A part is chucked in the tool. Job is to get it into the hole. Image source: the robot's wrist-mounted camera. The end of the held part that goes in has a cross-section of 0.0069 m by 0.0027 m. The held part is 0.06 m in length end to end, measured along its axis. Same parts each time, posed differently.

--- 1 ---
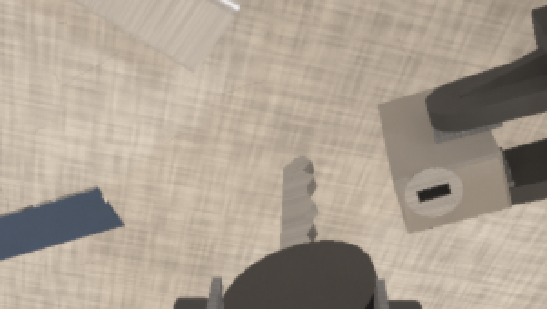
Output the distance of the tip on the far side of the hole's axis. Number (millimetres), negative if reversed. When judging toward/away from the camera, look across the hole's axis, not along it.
-13
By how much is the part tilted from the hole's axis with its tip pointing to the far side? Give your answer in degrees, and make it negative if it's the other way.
0.0
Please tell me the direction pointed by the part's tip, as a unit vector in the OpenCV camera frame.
[0.00, -0.53, 0.85]

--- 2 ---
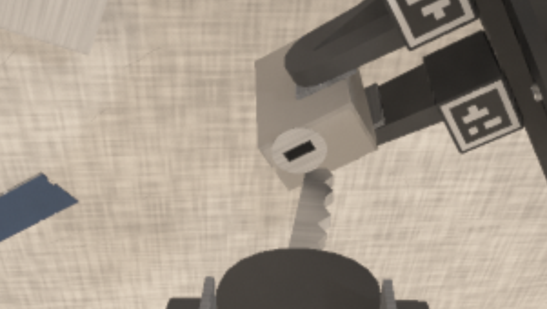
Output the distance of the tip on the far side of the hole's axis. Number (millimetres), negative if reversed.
-1
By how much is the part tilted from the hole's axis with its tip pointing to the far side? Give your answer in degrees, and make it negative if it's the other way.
11.7
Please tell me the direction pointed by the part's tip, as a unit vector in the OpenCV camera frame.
[0.10, -0.49, 0.87]

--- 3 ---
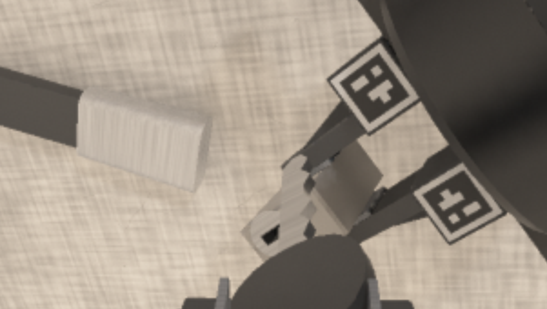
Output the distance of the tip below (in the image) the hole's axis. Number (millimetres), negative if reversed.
-24
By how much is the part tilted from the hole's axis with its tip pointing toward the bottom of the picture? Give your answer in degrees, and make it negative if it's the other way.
-9.5
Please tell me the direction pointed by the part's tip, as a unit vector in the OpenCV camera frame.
[0.00, -0.54, 0.84]

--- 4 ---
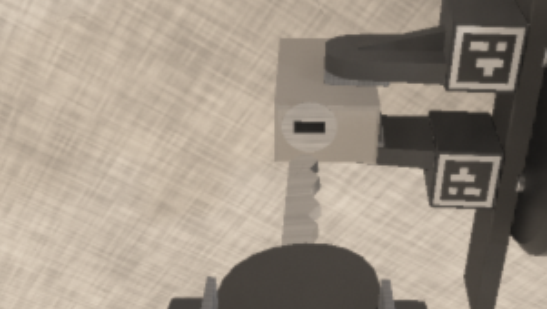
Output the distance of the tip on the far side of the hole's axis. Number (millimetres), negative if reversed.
1
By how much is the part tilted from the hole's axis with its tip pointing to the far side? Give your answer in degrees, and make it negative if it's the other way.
1.2
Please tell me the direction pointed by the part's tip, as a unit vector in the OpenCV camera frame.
[0.03, -0.54, 0.84]

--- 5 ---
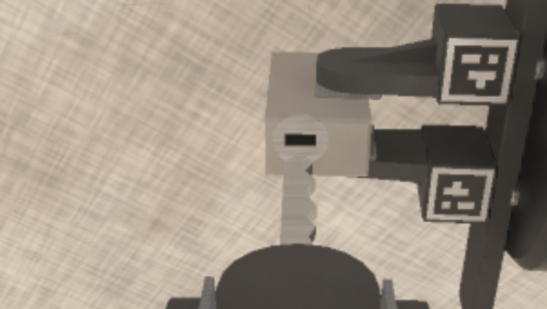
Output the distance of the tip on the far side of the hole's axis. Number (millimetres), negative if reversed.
0
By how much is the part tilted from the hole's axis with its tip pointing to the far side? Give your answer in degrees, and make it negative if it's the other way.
0.0
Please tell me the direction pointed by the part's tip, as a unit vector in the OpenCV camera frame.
[0.00, -0.54, 0.84]

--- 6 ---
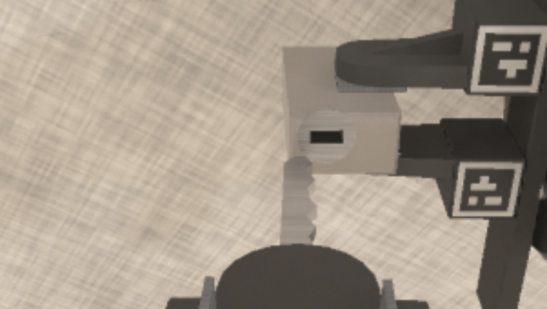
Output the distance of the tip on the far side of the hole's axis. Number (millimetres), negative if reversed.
4
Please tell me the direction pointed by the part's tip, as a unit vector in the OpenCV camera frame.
[0.00, -0.54, 0.84]

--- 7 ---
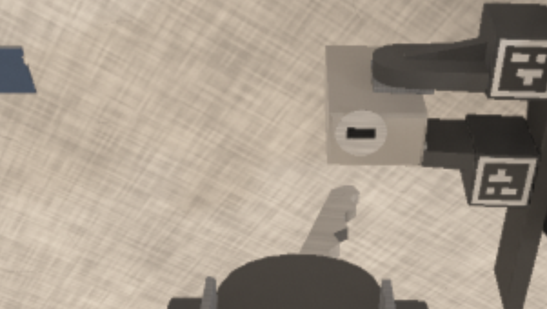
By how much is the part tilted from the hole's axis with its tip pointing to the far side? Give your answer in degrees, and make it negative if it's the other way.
12.0
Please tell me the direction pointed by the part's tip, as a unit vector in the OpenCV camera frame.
[0.23, -0.41, 0.88]

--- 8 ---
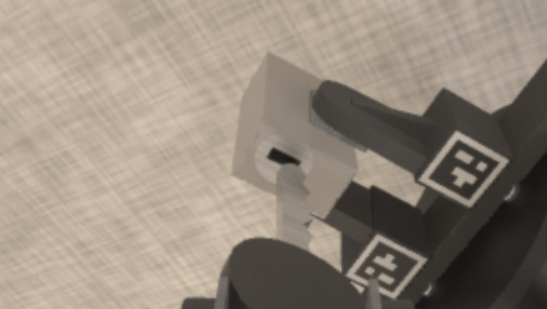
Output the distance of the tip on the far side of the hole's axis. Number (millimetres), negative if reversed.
2
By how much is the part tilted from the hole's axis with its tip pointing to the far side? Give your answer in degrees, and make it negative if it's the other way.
3.3
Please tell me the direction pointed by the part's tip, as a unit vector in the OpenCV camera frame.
[-0.03, -0.50, 0.86]
